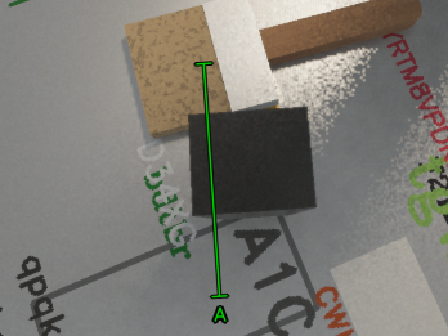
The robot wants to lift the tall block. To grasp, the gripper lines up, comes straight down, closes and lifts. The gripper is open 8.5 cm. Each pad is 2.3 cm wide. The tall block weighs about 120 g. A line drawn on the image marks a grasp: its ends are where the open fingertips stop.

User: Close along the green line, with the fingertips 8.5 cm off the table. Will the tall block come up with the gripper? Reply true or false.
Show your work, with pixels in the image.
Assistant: Open fingertips: (203, 63) and (219, 296)
Way in: clear.
The fingers overlap it by 3.5 cm from their tips.
Width at the pads: 2.9 cm
Once gripped, the pads press on it head-on.
Weight: about 120 g
Center of mass: (253, 178), 1.4 cm horizontally from the middle of where it's gripped
The pads can hold that.
Answer: true
